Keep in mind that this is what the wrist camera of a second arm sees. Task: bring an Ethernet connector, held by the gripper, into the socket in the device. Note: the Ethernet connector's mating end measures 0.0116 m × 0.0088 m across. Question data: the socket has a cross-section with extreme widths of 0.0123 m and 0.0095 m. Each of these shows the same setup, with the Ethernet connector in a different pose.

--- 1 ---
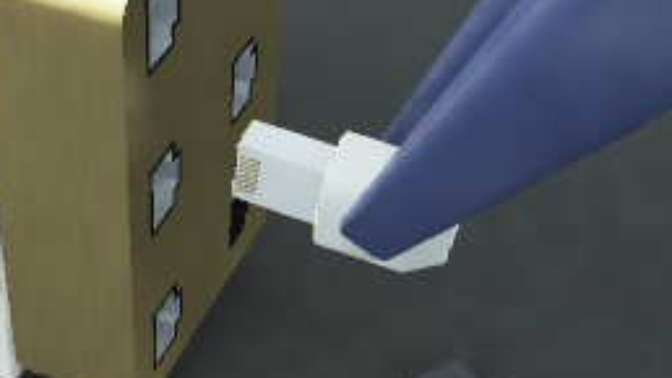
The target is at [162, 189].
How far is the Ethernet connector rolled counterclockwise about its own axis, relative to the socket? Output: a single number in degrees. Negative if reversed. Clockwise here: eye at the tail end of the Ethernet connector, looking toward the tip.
2
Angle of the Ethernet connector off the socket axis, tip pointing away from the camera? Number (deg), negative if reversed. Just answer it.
-6
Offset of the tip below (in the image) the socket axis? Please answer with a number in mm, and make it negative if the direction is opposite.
-8.7
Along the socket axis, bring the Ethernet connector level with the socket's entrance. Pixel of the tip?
[179, 139]

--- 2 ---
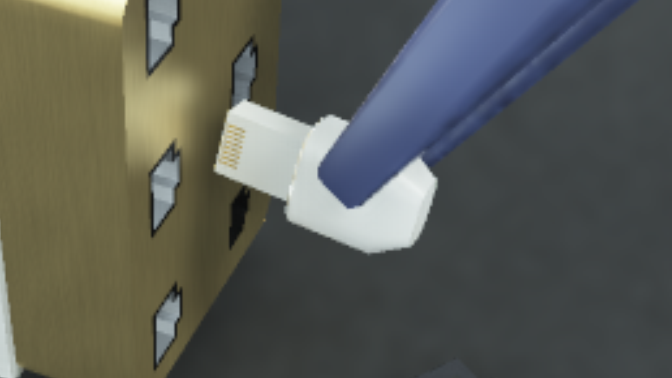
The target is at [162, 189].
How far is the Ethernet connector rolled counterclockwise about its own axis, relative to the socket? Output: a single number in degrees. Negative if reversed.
-16
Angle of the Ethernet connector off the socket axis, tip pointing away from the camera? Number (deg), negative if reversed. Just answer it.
0
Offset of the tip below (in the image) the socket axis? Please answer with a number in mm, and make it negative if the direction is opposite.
-11.9
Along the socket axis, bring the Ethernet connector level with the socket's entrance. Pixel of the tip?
[209, 129]

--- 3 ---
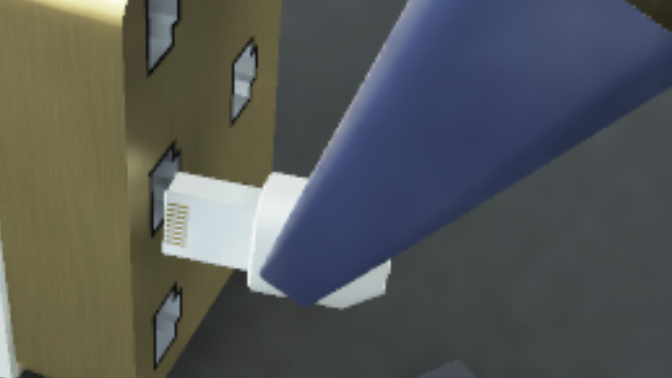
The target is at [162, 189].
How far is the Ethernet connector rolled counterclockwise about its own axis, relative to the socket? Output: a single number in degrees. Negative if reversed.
-13
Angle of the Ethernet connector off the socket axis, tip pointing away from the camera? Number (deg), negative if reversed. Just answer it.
-8
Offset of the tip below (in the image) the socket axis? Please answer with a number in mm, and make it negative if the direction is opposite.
3.2
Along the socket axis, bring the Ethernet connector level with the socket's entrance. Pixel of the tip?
[151, 206]

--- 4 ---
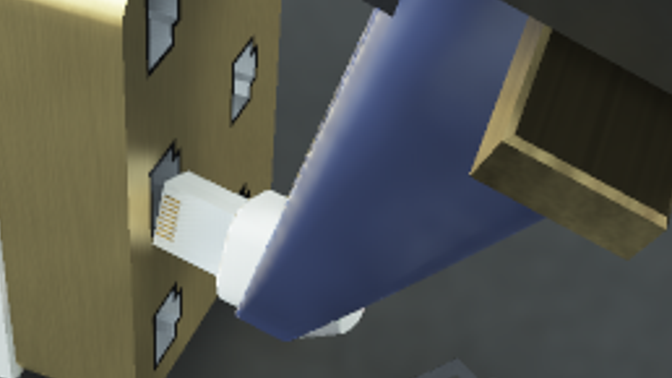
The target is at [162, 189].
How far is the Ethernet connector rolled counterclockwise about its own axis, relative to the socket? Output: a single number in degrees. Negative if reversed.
-18
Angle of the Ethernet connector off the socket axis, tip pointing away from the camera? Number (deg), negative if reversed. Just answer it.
8
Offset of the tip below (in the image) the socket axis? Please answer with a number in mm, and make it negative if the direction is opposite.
2.4
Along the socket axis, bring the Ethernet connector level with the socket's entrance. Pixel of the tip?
[163, 205]

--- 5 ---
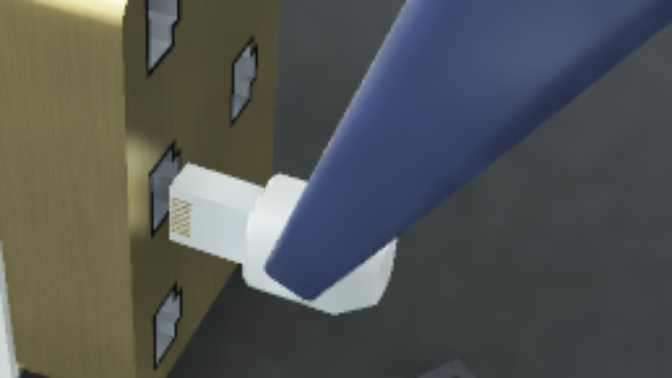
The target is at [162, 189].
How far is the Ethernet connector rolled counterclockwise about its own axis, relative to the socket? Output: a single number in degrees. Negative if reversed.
0
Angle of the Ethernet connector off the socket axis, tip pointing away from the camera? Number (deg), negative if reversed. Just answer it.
0
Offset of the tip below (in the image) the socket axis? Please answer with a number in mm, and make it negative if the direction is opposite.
1.1
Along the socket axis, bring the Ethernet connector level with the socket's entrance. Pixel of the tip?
[163, 196]

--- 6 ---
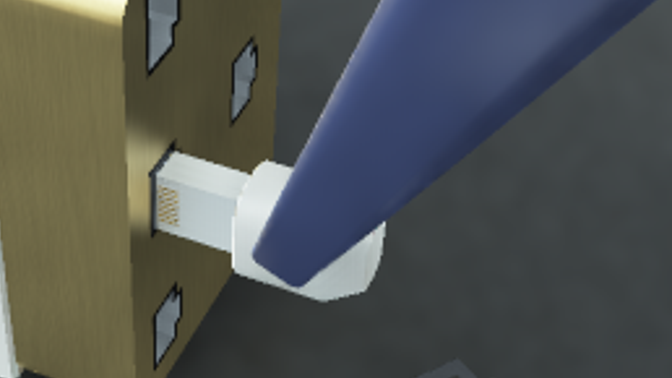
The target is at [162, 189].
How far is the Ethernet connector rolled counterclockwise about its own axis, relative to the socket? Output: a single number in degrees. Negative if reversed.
0
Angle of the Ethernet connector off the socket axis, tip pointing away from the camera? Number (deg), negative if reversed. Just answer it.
0
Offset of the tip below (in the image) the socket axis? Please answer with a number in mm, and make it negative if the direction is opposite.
0.0
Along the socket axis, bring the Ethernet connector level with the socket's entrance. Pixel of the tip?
[162, 189]

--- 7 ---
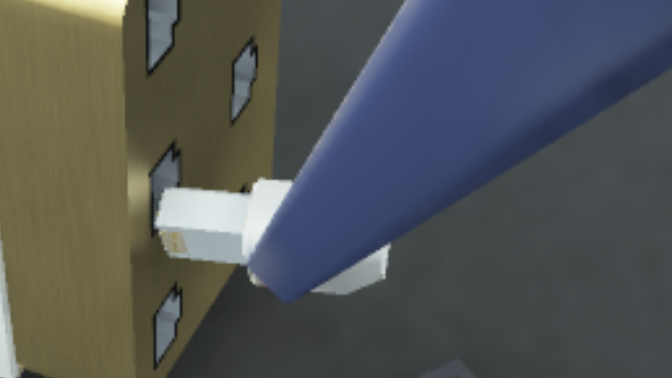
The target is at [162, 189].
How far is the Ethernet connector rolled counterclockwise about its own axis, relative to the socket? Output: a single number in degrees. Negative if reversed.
22
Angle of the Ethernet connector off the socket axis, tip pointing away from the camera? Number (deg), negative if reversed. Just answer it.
-5
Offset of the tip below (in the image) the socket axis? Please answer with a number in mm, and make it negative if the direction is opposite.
5.1
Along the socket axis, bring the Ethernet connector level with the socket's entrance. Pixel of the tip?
[156, 219]

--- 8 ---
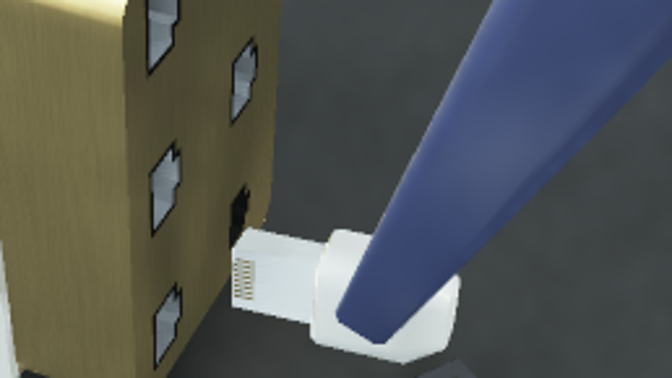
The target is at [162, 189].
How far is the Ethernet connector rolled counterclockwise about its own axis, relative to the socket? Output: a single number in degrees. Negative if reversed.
-11
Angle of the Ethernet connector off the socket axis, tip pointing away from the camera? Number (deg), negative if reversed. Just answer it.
0
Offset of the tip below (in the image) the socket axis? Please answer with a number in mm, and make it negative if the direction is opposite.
8.3
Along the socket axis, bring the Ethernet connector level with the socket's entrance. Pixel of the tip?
[162, 242]
